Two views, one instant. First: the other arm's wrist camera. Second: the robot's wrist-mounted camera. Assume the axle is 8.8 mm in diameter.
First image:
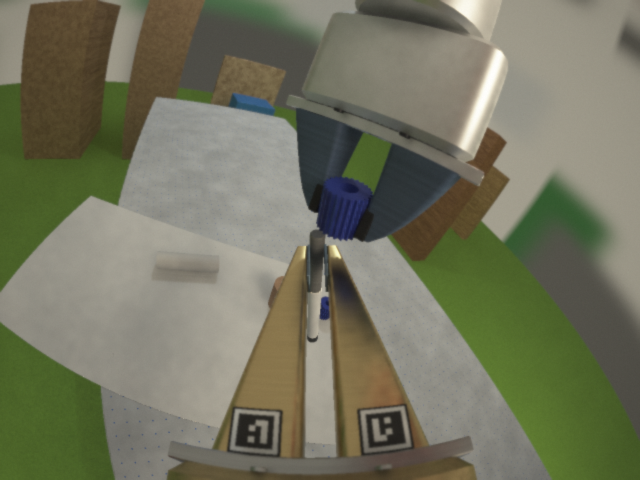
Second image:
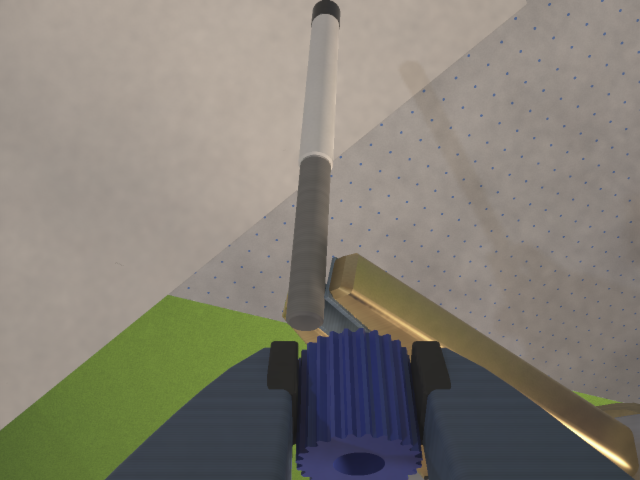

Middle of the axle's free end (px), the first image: (317, 233)
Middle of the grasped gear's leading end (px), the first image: (338, 226)
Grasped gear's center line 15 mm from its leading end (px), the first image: (345, 201)
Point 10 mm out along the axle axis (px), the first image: (318, 219)
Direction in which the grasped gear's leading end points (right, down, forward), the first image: [-0.17, 0.76, 0.62]
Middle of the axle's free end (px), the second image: (304, 323)
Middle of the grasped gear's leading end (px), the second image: (353, 361)
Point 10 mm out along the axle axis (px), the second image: (301, 363)
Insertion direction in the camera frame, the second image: [0.05, -0.79, 0.61]
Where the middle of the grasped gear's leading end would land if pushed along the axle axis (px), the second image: (354, 319)
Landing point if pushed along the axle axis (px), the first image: (337, 240)
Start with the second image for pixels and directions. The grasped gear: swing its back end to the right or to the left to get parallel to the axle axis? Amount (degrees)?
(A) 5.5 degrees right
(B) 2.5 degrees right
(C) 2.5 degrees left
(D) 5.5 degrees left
C
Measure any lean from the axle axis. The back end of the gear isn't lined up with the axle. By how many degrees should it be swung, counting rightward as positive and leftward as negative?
-2.5°
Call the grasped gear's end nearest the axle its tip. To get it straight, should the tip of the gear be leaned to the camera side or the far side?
Lean it 8.1° to the camera side.
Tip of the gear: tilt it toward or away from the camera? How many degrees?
Toward, 8.1°
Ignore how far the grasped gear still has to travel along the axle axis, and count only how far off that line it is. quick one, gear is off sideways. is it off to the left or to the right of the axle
to the right
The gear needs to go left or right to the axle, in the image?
Left
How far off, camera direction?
3.0 mm too close to the camera.
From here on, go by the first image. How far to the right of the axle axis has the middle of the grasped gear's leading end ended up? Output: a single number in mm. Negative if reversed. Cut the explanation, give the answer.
11.0
